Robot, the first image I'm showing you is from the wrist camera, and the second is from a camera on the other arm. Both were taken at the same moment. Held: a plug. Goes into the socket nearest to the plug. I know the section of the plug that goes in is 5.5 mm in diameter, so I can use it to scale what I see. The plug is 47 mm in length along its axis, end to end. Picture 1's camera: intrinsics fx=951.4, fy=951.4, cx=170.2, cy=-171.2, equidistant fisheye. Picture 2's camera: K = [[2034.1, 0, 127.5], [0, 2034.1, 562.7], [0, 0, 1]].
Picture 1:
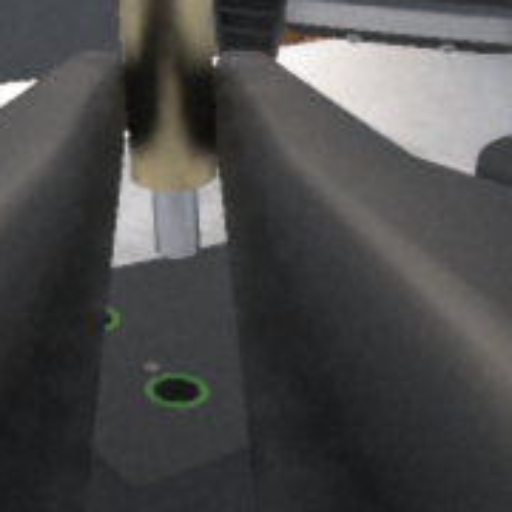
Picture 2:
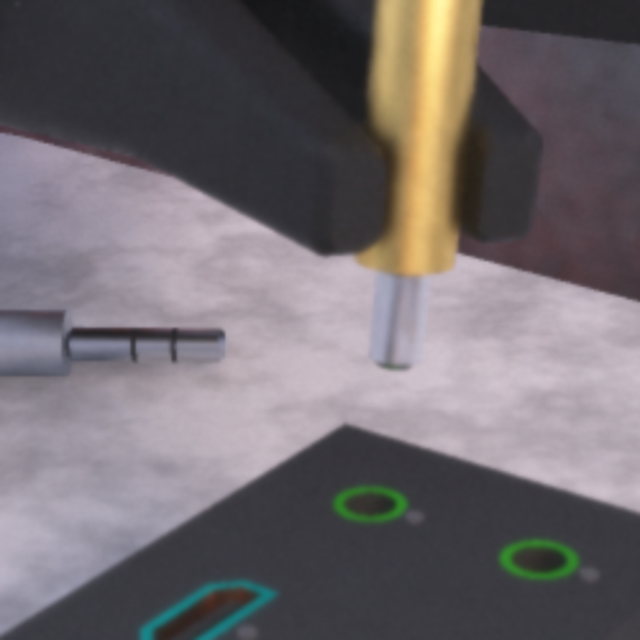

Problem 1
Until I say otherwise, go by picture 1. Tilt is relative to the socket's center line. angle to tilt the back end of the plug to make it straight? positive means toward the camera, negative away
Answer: -5°
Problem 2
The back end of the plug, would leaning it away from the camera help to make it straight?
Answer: Yes
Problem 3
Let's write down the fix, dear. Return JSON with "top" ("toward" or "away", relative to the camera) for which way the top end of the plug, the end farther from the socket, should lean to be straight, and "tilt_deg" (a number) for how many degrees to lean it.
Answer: {"top": "away", "tilt_deg": 5}
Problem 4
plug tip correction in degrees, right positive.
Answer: -6
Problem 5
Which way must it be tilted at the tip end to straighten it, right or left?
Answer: left
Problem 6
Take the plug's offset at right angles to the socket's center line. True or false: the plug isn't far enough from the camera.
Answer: False
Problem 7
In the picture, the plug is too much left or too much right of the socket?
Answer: Too much left
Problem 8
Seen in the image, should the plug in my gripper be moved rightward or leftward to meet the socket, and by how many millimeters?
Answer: Rightward, 1 mm
